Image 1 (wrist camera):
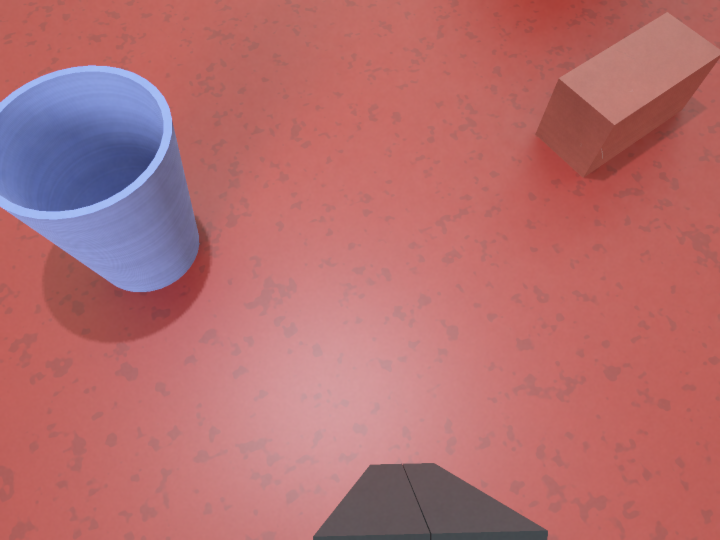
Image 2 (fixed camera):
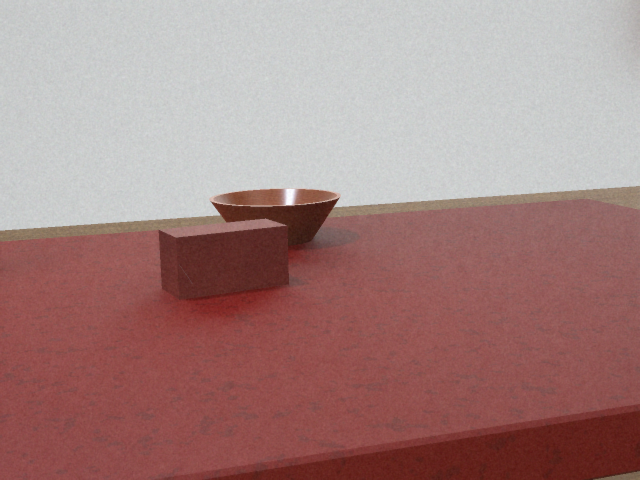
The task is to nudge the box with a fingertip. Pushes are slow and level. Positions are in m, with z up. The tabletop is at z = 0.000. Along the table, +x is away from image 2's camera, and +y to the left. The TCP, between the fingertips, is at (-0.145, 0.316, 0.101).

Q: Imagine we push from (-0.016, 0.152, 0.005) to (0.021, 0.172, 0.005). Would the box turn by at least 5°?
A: Yes
